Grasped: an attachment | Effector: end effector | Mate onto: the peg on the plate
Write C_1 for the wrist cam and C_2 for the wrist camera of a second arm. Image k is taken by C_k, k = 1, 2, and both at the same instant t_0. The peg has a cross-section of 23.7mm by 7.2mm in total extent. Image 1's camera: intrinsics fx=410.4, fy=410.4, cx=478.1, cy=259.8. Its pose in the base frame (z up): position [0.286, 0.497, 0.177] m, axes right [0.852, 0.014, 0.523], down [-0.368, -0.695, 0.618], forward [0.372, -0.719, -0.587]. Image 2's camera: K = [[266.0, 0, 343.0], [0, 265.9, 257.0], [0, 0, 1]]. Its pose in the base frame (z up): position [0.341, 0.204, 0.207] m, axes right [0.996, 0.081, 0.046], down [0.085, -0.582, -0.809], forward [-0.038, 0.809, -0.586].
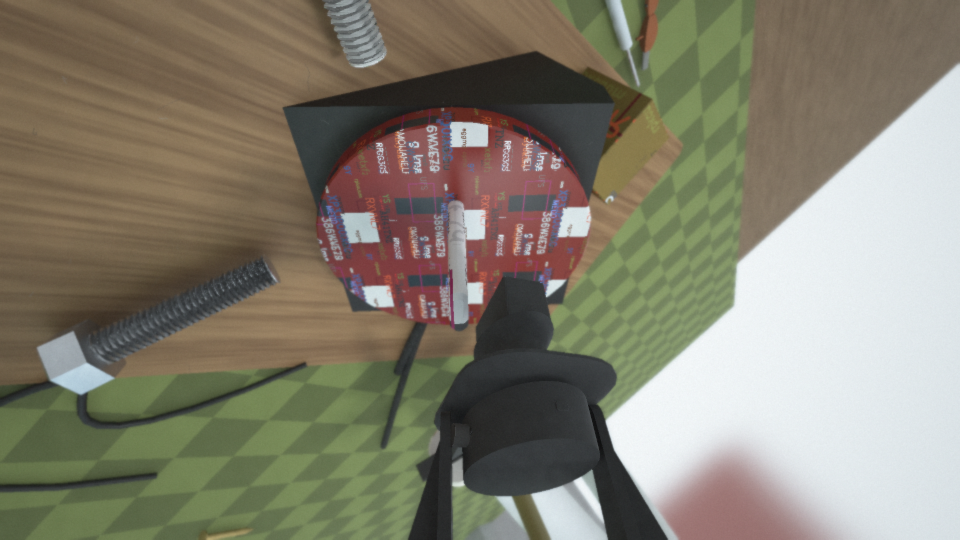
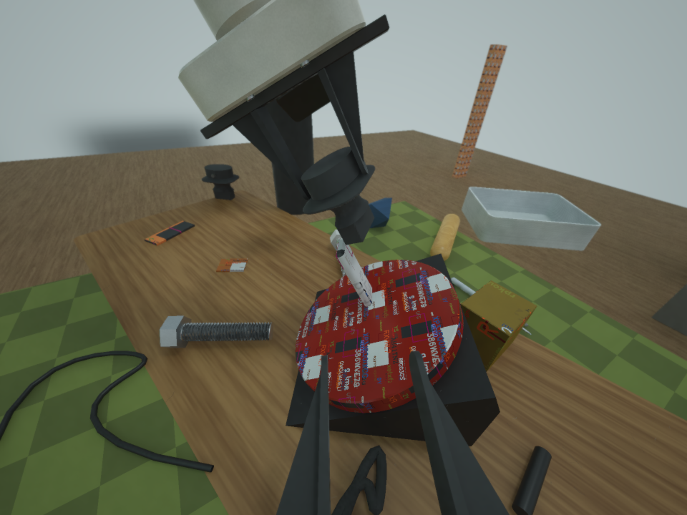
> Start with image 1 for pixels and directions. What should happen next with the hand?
Roll the attachment 17 degrees anticlockwise, as seen from its tail end. Move the attachment 18.1 mm to the left and 6.4 mm further from the camera. Then guide it straight on.

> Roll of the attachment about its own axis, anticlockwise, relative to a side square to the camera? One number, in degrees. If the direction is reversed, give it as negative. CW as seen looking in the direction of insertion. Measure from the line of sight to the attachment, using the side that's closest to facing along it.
-25

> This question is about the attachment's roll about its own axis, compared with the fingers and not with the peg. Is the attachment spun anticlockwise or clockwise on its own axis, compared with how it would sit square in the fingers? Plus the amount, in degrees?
17 degrees clockwise
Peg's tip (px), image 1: (458, 316)
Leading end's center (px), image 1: (507, 306)
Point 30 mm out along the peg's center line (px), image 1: (461, 390)
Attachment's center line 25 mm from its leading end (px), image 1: (515, 369)
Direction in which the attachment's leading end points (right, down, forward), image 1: [-0.06, -0.72, 0.69]
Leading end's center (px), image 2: (360, 231)
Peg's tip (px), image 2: (340, 246)
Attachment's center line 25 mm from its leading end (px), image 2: (346, 202)
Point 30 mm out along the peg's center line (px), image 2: (321, 213)
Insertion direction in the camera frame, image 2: [0.43, 0.75, 0.50]
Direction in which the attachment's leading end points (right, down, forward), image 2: [0.43, 0.75, 0.50]
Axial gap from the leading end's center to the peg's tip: 2.2 mm
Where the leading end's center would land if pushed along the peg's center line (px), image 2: (361, 233)
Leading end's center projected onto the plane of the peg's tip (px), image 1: (506, 301)

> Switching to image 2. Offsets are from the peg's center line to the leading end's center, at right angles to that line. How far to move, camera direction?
2.0 mm toward the camera.

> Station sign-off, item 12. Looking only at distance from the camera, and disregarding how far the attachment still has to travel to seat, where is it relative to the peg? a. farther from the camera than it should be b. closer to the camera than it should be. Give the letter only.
a

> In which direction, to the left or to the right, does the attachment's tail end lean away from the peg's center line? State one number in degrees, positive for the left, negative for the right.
0
